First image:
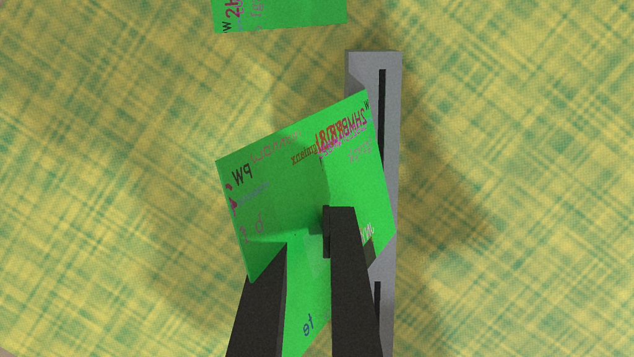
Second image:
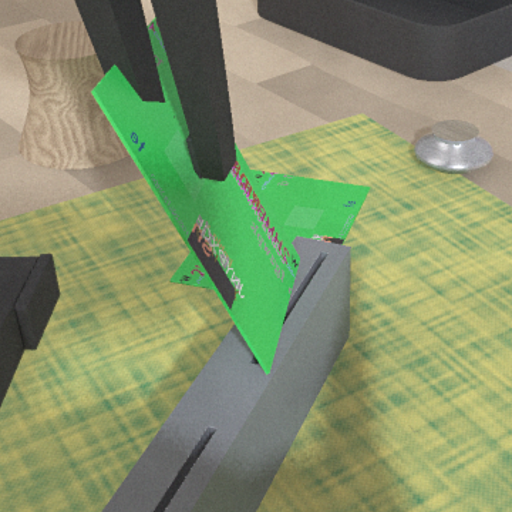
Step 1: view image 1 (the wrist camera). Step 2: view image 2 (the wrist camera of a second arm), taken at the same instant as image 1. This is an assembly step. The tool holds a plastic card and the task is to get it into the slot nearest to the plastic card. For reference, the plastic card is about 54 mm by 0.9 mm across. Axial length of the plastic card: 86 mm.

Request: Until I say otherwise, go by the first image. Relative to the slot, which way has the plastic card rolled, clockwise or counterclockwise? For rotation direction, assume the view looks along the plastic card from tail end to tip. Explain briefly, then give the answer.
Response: Across its tip, its midline runs from [365, 92] to [394, 228]
Matched to the slot, that would run from [381, 91] to [379, 227]
So it's rolled about 13° counterclockwise
Final answer: counterclockwise
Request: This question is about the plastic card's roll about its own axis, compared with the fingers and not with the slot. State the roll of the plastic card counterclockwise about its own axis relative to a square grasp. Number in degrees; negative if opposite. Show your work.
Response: Across its tip, its midline runs from [365, 92] to [394, 228]
Square in the fingers, that would run from [383, 92] to [378, 227]
So it's rolled about 14° counterclockwise
Final answer: +14
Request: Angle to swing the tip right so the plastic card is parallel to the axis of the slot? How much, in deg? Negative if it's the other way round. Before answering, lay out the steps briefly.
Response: Tip at [380, 162]
50 mm back along its center line: [320, 215]
If it were straight, that would be at [400, 207]
The difference has a component of 78.5 px left
At about 3.67 px/mm, that's 78.5 / 3.67 = 21.4 mm
Its tail end leans asin(21.4 / 50) = 25° that way, so its tip points right
Final answer: -25
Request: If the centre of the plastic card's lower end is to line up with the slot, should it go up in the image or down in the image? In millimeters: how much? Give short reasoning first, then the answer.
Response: Tip at [380, 162], slot at [380, 147]
Gap along the axis ≈ 0.7 mm
Pushed straight in, it lands at [380, 162]
Its miss has a component of 14.5 px down in the image
Scale that way ≈ 2.71 px/mm
Offset = 14.5 / 2.71 = 5.4 mm
Final answer: up, 5.4 mm
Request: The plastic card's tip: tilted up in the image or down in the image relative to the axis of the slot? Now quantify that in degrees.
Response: up, 5 degrees
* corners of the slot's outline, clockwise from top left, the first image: [379, 69], [385, 69], [382, 220], [375, 220]
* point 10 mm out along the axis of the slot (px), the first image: [383, 153]
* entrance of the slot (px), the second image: [292, 303]
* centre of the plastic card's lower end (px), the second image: [285, 312]
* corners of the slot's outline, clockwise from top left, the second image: [321, 252], [327, 253], [257, 363], [249, 361]
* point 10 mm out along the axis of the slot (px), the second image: [291, 275]
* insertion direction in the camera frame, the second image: [-0.01, 0.86, 0.51]
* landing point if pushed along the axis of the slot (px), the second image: [285, 314]
